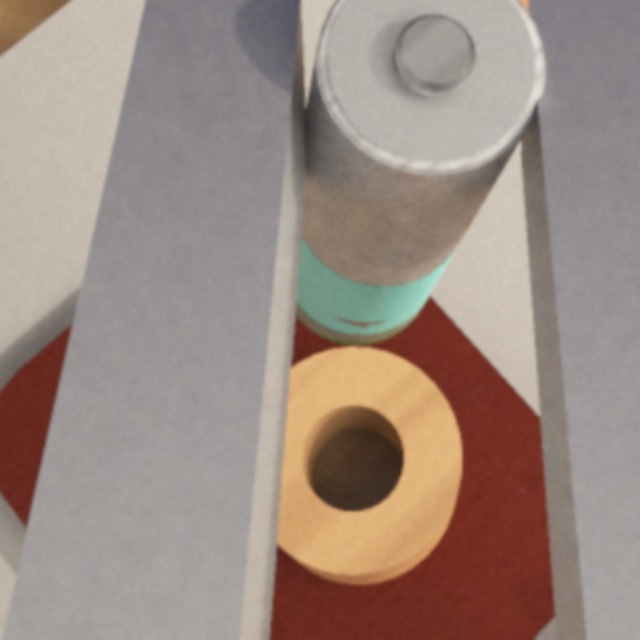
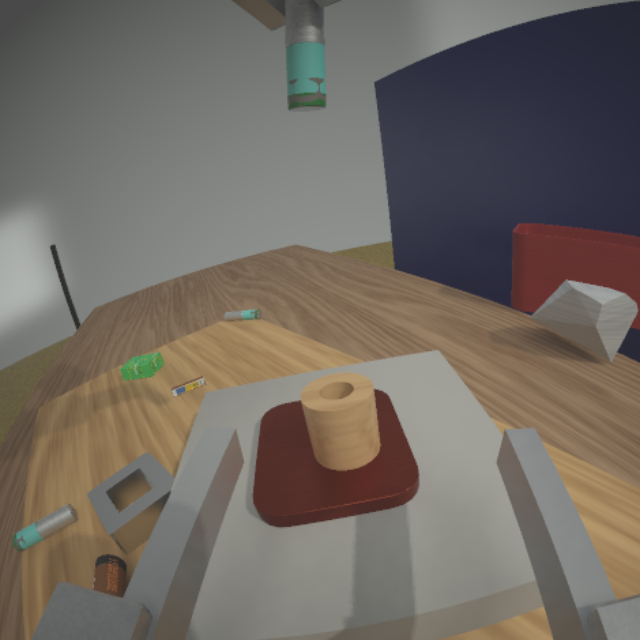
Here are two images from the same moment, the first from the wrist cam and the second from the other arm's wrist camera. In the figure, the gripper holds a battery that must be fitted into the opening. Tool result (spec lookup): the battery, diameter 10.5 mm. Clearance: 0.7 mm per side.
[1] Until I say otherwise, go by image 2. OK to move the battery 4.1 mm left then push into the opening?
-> No. Swing the battery's back end 5 degrees left and 4 degrees away from the camera, pivoting on its lower end. Then make that move, and guide it straight in.
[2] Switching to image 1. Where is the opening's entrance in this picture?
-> (353, 457)
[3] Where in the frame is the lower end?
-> (355, 267)
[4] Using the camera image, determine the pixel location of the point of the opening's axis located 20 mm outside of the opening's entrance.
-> (347, 436)
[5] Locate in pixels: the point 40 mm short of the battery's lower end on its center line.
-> (422, 87)
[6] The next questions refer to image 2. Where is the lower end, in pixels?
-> (307, 109)
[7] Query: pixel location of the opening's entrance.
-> (336, 390)
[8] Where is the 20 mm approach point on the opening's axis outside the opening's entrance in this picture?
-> (327, 336)
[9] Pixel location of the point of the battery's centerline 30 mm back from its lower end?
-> (304, 16)
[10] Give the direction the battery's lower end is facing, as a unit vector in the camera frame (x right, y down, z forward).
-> [0.02, 0.80, 0.60]
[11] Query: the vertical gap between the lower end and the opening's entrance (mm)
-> 89.9 mm
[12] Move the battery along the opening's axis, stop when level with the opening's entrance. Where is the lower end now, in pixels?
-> (348, 388)
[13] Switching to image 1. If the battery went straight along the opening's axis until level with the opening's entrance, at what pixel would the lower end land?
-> (379, 432)
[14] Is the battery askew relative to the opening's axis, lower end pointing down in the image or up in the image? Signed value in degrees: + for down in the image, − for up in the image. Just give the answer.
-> 0
